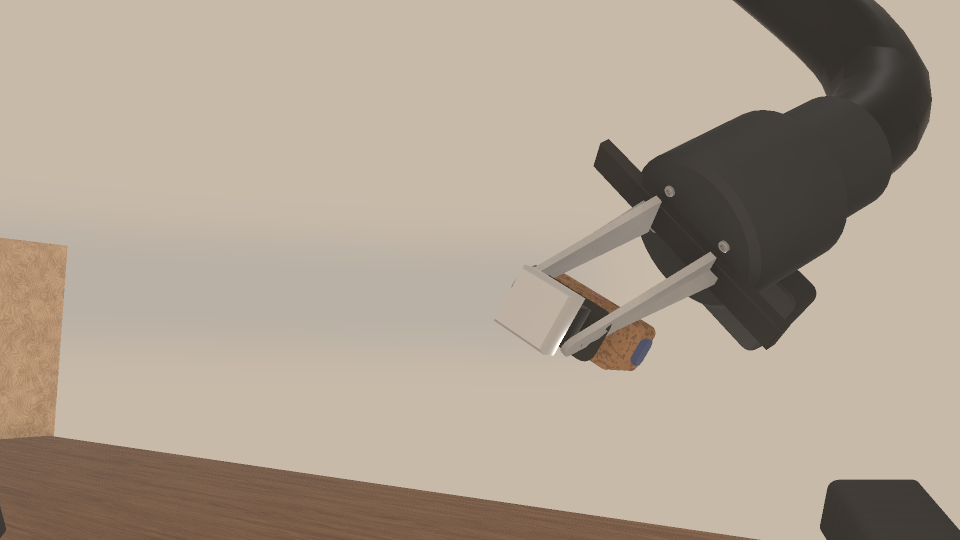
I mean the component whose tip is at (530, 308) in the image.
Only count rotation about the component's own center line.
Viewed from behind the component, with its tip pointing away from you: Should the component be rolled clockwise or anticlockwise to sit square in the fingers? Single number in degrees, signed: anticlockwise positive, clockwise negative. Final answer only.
18
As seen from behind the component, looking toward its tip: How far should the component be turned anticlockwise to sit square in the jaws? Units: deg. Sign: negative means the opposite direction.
18
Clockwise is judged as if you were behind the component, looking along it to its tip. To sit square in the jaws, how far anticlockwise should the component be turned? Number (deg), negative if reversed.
18
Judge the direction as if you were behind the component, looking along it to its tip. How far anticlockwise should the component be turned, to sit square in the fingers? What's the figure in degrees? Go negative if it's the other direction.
18
